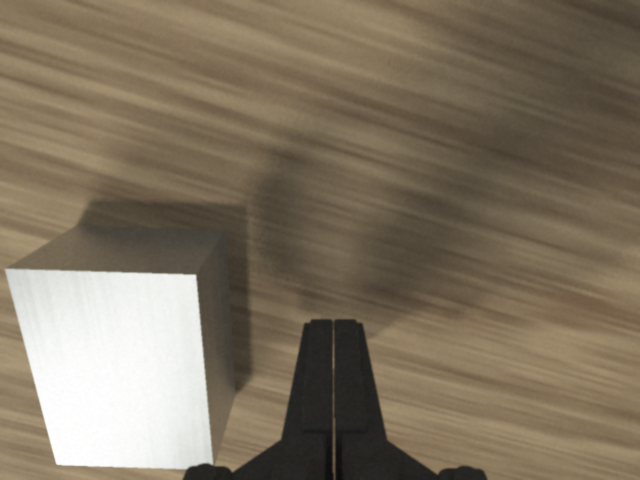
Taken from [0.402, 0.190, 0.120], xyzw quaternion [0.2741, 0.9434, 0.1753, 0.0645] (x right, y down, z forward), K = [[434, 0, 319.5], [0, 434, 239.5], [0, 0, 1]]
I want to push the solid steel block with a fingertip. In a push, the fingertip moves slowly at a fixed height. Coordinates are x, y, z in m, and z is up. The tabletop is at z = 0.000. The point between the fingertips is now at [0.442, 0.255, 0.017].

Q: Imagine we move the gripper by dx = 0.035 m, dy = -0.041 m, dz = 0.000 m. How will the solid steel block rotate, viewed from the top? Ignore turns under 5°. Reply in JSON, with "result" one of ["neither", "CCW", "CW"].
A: {"result": "CCW"}

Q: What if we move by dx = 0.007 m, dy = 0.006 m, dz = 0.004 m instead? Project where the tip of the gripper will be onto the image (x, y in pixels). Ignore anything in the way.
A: [325, 389]

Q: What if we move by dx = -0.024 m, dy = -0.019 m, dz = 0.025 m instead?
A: [383, 315]
